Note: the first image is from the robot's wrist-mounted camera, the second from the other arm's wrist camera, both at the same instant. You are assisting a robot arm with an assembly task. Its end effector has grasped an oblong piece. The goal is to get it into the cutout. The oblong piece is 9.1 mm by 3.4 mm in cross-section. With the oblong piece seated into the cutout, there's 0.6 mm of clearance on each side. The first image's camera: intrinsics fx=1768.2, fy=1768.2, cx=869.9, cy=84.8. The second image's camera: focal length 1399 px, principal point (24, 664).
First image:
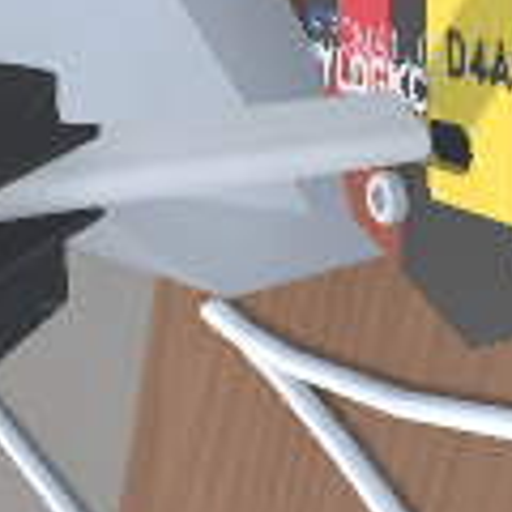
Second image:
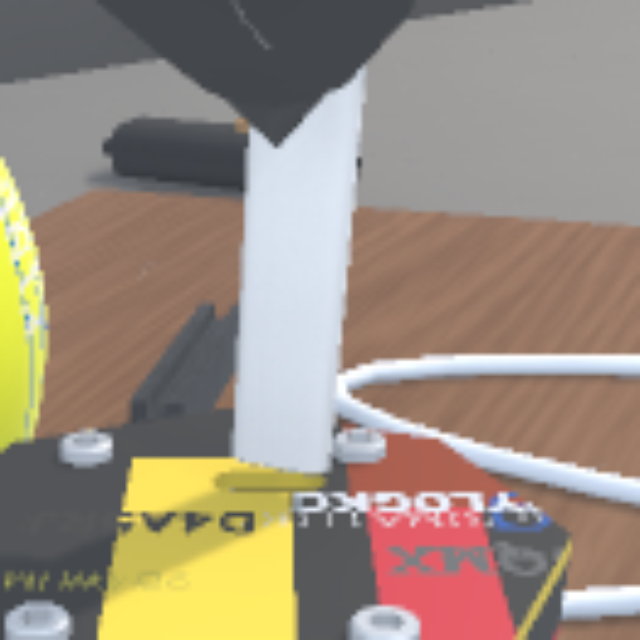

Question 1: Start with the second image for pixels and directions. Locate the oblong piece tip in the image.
(280, 462)
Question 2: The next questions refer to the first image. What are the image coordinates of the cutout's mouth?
(440, 145)
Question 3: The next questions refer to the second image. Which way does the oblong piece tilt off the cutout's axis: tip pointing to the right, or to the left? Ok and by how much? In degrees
Left, 2°
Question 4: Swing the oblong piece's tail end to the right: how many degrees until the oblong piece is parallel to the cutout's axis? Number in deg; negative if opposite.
-2
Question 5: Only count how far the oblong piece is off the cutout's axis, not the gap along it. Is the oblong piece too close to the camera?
Yes.
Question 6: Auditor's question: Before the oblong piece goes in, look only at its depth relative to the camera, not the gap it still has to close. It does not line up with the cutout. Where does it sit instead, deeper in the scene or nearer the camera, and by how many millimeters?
Nearer the camera, 2.1 mm
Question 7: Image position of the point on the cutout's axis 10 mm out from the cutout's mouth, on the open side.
(270, 377)
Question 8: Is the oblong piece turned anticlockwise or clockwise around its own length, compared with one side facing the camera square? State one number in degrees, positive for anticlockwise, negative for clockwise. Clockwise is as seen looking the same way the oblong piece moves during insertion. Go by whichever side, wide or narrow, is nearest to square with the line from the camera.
-19
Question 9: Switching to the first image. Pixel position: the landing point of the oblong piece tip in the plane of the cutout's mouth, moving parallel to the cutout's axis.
(434, 120)
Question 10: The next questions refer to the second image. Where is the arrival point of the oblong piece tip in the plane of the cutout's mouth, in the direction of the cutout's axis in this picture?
(279, 490)
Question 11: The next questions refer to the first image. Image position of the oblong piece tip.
(408, 124)
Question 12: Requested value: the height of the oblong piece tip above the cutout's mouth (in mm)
2.7 mm
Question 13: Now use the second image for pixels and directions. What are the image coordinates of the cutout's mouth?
(268, 480)
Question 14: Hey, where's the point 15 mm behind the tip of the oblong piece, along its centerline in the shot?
(291, 298)
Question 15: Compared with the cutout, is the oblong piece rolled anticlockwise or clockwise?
Clockwise
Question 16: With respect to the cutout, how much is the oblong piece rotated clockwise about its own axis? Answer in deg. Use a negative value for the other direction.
22
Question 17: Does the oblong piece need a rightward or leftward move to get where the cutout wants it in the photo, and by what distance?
Leftward, 1.0 mm
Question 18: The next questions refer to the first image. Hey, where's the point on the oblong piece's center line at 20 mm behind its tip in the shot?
(189, 152)
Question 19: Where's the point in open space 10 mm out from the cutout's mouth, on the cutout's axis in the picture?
(341, 160)
